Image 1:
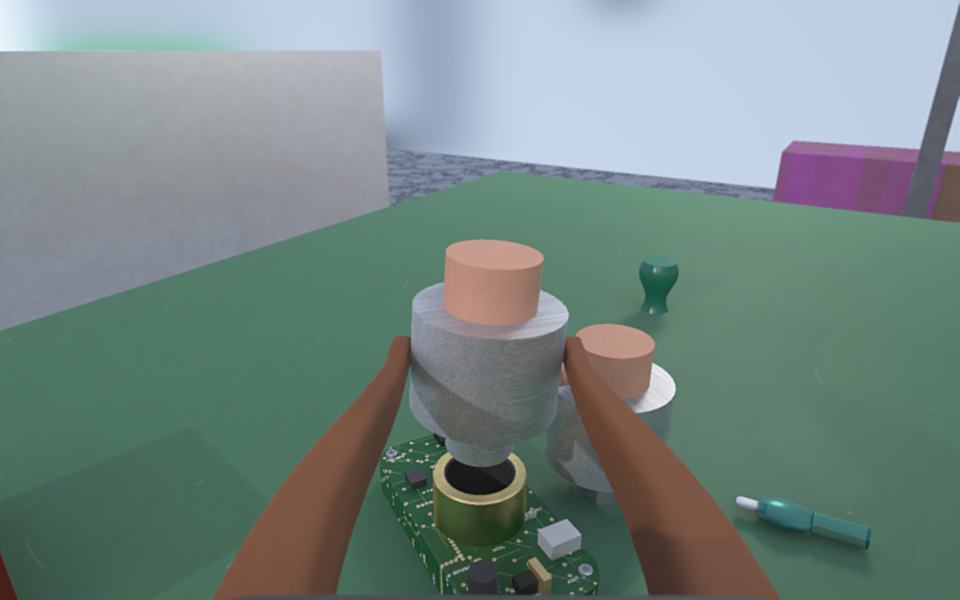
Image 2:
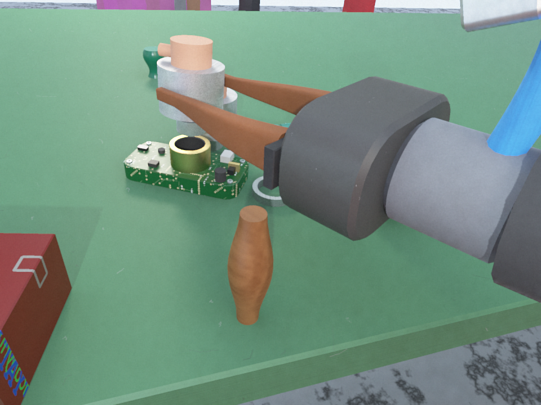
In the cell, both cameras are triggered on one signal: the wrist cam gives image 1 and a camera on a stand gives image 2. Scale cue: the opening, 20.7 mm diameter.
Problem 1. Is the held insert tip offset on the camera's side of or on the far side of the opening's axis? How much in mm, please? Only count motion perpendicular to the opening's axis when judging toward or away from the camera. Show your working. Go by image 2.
Image 2: tip at [191, 130], opening at [189, 143]
Image 1: tip at [479, 446], opening at [479, 471]
Let g be the gap along the axis, d the offset away from image 2's camera, and s the offset to the right in image 2
s ≈ 1.5 mm
In image 2 it looks 8.5 mm out along the axis: 0.88 g + 0.47 d = 8.5
In image 1 it looks -0.3 mm across the axis (right is positive): 0.62 d + 0.79 s = -0.3
Solving: g = 10.9 mm, d = -2.4 mm
=> camera's side, 2.4 mm

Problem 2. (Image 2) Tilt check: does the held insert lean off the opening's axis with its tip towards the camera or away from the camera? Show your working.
Tip at [191, 130]
50 mm back along its center line: [191, 55]
If it were straight, that would be at [188, 56]
The difference has a component of 1.2 px away from the camera
At about 0.5 px/mm, that's 1.2 / 0.5 = 2.4 mm
Its tail end leans asin(2.4 / 50) = 3° that way, so its tip points towards the camera
=> towards

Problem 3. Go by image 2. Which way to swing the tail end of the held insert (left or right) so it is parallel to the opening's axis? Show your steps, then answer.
Tip at [191, 130]
50 mm back along its center line: [191, 55]
If it were straight, that would be at [188, 56]
The difference has a component of 3.6 px right
At about 1.65 px/mm, that's 3.6 / 1.65 = 2.2 mm
Its tail end leans asin(2.2 / 50) = 3° that way, so its tip points left
=> left
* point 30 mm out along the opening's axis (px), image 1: [480, 385]
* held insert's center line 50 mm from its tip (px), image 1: [492, 287]
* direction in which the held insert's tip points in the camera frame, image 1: [-0.07, 0.93, 0.37]
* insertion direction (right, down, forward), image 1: [0.00, 0.93, 0.38]
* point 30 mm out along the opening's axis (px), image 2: [187, 103]
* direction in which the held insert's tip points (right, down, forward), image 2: [-0.10, 0.84, 0.54]
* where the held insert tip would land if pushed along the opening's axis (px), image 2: [192, 145]
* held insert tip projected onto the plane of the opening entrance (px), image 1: [479, 477]
